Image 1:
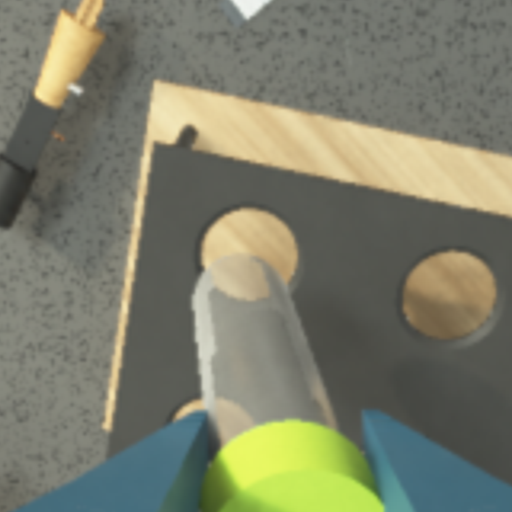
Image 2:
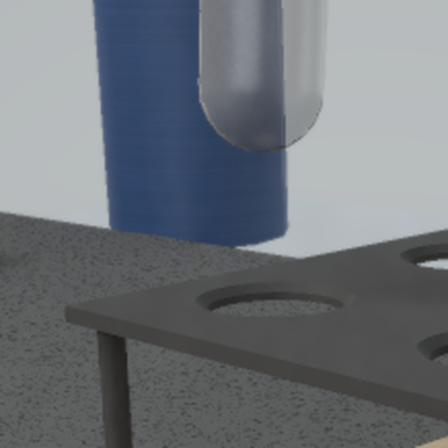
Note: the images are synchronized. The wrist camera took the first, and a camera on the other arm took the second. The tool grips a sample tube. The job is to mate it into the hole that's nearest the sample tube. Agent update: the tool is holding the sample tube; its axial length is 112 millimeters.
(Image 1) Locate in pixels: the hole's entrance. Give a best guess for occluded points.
(249, 258)

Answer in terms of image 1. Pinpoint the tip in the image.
(238, 287)

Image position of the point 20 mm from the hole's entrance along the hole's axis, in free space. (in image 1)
(246, 283)

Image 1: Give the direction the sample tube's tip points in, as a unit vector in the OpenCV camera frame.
[-0.11, -0.43, 0.89]

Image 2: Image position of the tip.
(260, 151)

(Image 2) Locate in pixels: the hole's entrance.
(275, 298)

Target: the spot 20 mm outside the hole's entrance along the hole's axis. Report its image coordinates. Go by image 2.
(271, 182)

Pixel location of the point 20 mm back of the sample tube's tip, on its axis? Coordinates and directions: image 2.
(263, 26)

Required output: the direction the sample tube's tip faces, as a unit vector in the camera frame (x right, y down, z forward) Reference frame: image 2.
[-0.05, 0.96, 0.27]

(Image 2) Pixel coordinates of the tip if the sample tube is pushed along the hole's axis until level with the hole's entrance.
(265, 299)

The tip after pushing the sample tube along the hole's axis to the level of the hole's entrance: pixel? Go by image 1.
(242, 255)

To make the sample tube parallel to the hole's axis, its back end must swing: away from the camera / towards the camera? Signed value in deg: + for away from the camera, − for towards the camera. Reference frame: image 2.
-6

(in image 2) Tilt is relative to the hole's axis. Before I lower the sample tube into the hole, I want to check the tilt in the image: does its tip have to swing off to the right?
Yes

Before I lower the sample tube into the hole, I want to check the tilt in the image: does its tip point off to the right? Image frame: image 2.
No

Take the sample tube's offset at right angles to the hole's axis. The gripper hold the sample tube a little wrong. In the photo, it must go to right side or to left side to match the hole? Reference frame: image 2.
Right side

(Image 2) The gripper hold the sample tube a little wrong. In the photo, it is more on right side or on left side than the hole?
Left side

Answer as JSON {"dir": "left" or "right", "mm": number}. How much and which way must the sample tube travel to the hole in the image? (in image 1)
{"dir": "right", "mm": 1.9}

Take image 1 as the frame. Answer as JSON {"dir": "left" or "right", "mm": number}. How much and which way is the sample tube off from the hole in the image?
{"dir": "left", "mm": 1.9}
